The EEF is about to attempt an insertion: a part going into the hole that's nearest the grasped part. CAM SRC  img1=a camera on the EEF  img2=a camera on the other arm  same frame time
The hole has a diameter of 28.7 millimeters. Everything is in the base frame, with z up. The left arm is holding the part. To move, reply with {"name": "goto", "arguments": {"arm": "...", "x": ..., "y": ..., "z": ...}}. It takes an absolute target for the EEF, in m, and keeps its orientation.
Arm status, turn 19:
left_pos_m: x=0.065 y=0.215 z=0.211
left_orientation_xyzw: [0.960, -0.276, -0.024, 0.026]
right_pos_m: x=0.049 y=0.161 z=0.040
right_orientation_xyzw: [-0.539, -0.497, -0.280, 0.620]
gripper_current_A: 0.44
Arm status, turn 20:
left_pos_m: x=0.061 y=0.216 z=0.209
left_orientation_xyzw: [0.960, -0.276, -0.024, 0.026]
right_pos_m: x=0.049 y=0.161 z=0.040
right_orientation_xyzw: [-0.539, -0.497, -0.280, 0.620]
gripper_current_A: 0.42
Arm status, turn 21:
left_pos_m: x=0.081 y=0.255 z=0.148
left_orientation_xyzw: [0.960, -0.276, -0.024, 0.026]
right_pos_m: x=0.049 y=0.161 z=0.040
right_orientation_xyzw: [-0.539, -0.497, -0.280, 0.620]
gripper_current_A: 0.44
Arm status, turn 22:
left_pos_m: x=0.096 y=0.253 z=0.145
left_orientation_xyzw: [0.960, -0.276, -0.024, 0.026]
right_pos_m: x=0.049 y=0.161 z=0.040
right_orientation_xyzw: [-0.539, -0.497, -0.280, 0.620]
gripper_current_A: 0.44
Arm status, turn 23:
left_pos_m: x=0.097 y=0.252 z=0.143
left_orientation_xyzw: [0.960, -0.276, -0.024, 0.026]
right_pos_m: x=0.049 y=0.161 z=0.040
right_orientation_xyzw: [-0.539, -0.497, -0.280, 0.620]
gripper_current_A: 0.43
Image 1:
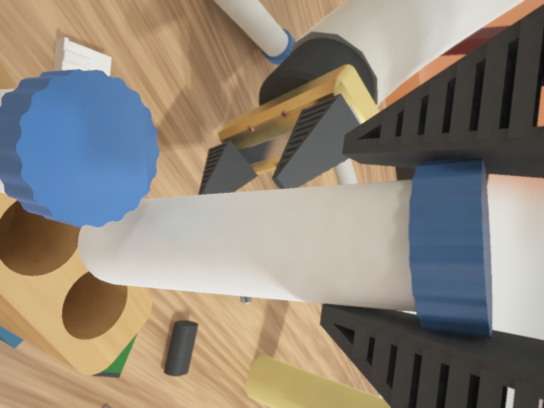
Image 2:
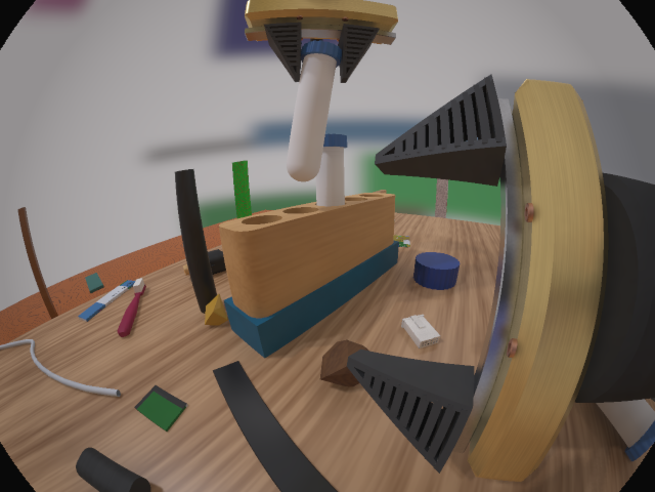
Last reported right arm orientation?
[-0.539, -0.497, -0.280, 0.620]

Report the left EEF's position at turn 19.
x=0.065 y=0.215 z=0.211

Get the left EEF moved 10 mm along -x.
{"name": "goto", "arguments": {"arm": "left", "x": 0.087, "y": 0.252, "z": 0.143}}
